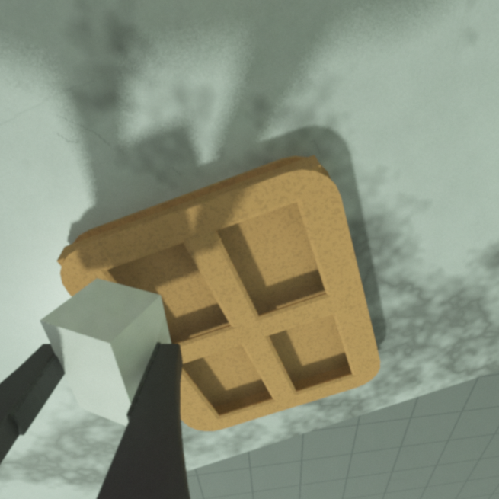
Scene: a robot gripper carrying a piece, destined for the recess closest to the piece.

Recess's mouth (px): (173, 301)
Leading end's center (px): (140, 332)
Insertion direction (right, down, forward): [-0.14, -0.60, 0.79]
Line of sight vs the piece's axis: 58°
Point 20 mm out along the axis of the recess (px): (168, 342)
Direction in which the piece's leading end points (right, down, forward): [0.37, -0.54, 0.76]
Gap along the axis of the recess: 1.51 cm
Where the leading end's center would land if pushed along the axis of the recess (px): (146, 301)
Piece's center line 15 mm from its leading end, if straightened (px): (133, 368)
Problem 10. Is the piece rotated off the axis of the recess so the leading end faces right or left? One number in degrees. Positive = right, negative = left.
29
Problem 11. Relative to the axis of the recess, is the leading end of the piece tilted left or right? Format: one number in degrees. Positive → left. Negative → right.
-29
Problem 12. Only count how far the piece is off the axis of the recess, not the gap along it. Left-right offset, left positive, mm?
9.1 mm
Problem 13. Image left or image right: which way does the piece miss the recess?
Image left
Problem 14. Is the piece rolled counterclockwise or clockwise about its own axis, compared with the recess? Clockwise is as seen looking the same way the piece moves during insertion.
Clockwise
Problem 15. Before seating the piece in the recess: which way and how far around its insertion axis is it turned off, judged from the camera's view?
clockwise 18°
